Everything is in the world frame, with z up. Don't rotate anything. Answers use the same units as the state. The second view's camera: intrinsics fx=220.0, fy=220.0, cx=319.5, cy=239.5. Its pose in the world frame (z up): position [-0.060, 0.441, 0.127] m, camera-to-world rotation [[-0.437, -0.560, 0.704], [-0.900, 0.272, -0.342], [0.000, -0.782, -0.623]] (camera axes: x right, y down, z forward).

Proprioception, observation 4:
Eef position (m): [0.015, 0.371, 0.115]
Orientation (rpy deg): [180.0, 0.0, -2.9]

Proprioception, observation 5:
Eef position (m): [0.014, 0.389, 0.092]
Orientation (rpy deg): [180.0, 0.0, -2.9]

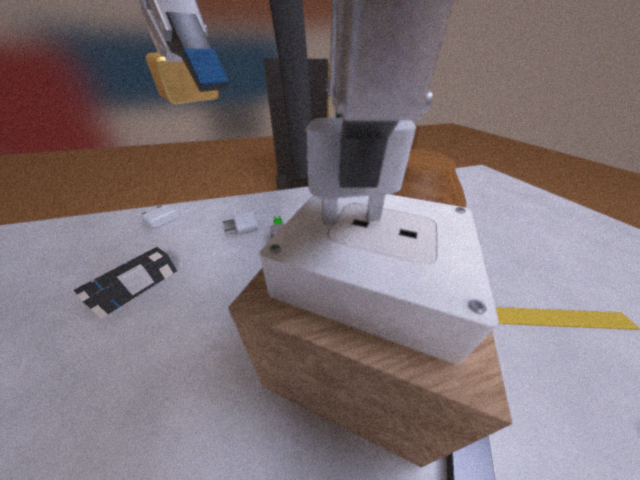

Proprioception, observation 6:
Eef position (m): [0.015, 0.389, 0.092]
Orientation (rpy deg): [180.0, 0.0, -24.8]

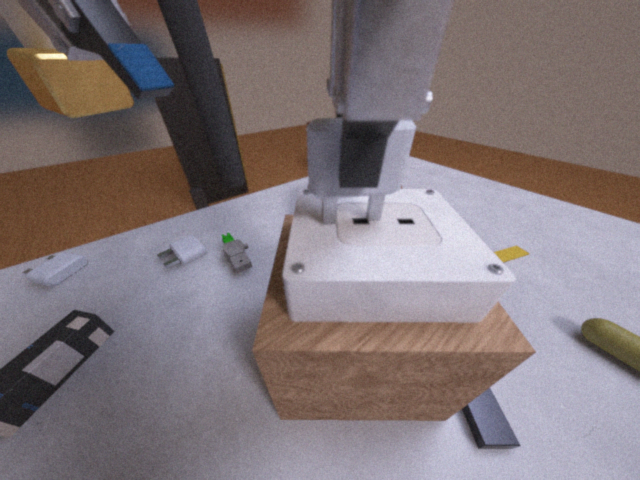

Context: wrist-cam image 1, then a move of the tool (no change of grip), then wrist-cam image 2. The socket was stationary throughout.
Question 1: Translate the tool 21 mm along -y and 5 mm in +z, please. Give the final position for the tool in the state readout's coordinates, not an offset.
[0.015, 0.368, 0.097]
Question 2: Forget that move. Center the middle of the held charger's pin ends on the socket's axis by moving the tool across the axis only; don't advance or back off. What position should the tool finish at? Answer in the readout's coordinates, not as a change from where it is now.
[0.008, 0.375, 0.092]
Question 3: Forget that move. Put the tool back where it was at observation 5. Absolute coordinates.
[0.014, 0.389, 0.092]
